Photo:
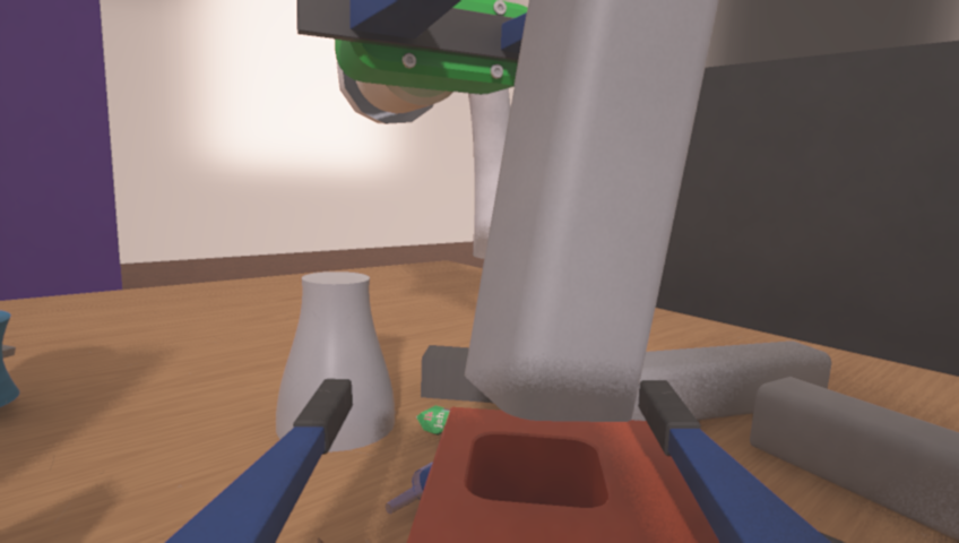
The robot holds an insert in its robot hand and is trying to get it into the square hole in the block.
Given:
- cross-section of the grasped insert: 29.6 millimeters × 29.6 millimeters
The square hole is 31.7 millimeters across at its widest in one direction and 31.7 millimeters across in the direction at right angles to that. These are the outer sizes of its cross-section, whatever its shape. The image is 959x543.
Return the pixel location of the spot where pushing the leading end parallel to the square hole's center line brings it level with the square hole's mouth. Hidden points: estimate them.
[538, 487]

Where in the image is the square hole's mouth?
[536, 464]

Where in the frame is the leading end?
[544, 394]

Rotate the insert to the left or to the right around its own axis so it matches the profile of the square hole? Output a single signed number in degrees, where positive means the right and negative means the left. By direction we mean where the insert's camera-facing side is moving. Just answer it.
-26

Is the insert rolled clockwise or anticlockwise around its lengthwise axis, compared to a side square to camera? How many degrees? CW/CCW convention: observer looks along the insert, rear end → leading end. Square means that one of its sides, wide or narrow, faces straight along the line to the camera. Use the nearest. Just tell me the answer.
32° anticlockwise

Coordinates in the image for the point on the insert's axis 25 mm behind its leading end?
[566, 280]

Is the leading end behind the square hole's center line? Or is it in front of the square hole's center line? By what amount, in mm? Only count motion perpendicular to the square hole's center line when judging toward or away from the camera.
10 mm in front

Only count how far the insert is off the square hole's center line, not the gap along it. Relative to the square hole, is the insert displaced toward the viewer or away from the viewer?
Toward the viewer

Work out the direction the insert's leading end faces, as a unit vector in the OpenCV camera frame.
[-0.17, 0.98, 0.11]

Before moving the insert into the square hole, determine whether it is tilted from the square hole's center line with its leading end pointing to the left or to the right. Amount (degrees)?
7° left

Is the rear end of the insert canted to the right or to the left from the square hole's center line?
right

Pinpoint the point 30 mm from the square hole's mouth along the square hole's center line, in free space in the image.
[544, 344]

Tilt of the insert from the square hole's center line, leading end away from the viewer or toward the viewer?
toward

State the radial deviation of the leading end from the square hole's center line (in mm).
10
